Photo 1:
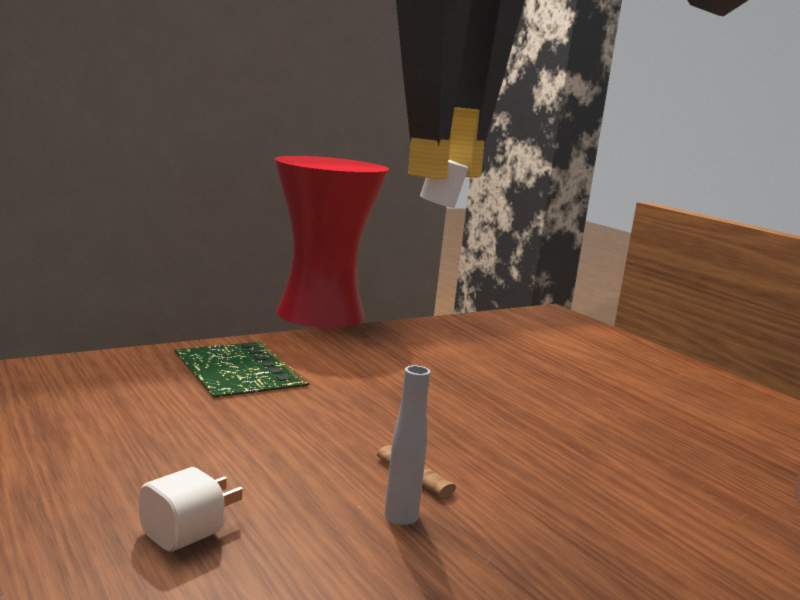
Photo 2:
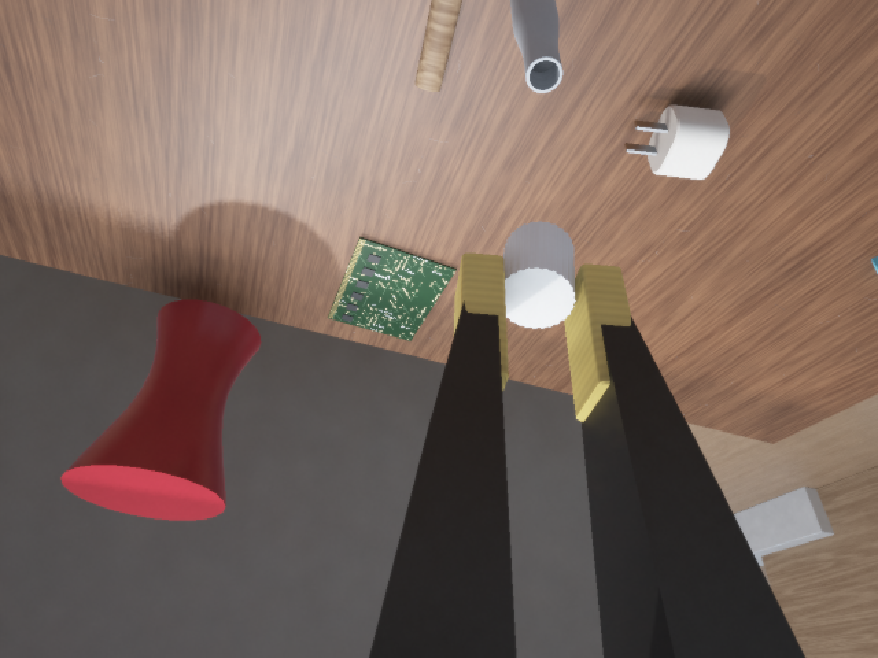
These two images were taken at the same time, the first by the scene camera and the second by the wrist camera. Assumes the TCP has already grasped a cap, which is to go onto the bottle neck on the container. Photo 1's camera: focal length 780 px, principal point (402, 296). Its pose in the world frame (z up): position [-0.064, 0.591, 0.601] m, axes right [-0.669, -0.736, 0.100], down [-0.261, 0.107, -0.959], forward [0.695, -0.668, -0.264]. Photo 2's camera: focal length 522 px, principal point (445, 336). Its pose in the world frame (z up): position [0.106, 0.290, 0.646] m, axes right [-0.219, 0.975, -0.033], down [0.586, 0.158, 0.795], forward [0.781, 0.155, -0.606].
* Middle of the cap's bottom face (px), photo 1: (437, 201)
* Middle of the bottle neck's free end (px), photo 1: (417, 369)
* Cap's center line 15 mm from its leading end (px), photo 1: (447, 170)
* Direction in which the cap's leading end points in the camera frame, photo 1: [-0.31, 0.92, 0.24]
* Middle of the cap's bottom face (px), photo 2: (538, 251)
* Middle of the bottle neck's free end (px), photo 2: (544, 75)
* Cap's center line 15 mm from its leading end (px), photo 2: (536, 287)
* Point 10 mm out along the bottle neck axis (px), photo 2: (546, 90)
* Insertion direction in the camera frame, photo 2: [0.03, -0.80, 0.61]
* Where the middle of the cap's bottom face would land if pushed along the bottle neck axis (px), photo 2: (520, 87)
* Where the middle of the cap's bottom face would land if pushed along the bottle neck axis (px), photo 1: (419, 364)
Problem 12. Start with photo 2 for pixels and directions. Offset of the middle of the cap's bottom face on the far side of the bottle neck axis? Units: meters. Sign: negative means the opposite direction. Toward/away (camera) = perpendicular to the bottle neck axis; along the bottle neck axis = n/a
0.002
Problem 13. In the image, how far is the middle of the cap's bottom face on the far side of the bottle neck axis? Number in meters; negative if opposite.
0.002
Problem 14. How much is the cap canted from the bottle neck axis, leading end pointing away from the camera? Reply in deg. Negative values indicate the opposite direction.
12
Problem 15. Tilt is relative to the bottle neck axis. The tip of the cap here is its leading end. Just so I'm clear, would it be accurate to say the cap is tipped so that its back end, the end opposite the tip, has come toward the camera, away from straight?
Yes
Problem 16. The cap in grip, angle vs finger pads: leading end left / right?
Right
